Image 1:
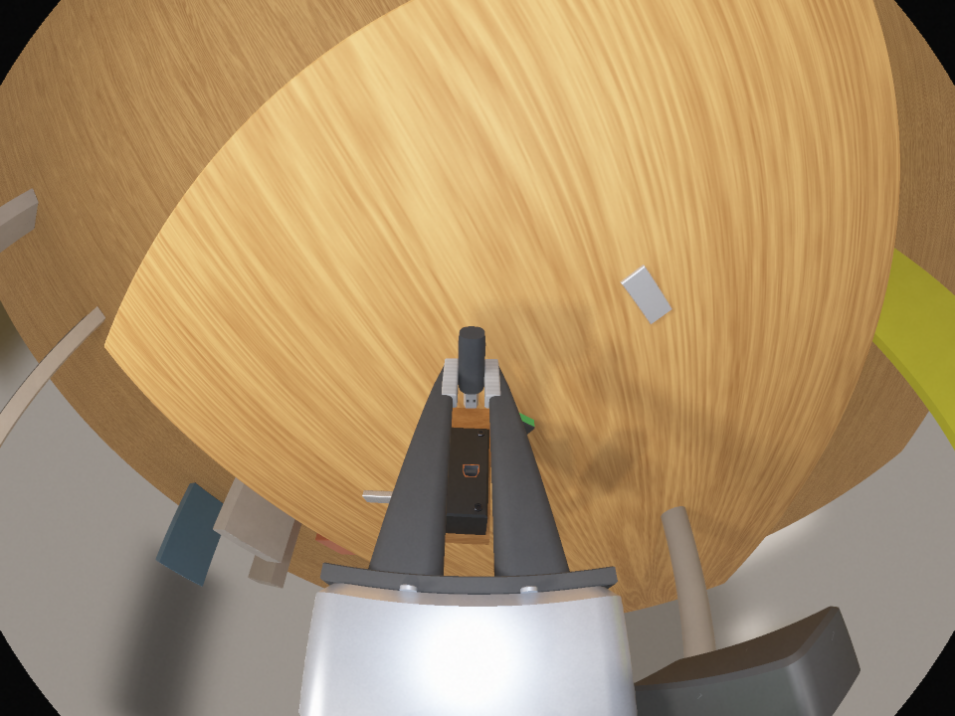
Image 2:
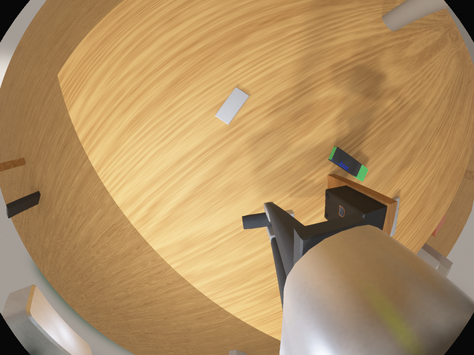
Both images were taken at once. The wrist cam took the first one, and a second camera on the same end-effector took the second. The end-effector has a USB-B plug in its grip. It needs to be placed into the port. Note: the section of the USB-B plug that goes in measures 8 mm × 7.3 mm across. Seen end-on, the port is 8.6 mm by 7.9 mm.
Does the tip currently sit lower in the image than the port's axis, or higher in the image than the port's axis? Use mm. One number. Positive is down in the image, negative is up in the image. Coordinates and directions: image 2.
-6.6
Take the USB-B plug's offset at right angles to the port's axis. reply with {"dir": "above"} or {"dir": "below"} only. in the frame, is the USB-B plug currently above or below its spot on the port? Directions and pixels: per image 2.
{"dir": "above"}
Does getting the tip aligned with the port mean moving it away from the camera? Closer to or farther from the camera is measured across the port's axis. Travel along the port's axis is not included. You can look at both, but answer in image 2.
no
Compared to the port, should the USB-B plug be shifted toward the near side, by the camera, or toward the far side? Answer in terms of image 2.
Toward the near side, 14.1 mm.
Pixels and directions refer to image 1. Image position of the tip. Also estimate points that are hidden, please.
[470, 403]
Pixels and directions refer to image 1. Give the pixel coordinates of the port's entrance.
[470, 470]
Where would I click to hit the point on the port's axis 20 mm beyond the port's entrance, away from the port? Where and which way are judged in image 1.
[471, 451]
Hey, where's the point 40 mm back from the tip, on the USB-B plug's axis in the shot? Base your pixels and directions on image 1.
[471, 342]
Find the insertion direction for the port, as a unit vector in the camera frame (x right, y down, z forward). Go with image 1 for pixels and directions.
[-0.02, 0.78, 0.63]
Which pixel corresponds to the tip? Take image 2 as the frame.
[293, 214]
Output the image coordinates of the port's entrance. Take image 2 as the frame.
[341, 211]
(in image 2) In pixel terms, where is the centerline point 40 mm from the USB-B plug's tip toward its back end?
[249, 221]
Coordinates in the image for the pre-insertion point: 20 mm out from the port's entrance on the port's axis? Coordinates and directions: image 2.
[322, 216]
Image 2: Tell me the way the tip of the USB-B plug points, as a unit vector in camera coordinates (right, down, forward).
[0.99, -0.14, -0.03]
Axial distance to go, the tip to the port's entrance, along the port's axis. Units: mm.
42.4 mm
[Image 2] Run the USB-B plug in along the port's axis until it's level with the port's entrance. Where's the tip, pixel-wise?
[333, 206]
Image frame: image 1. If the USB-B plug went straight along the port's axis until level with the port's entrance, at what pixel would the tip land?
[470, 449]
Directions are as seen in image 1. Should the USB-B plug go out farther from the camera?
No
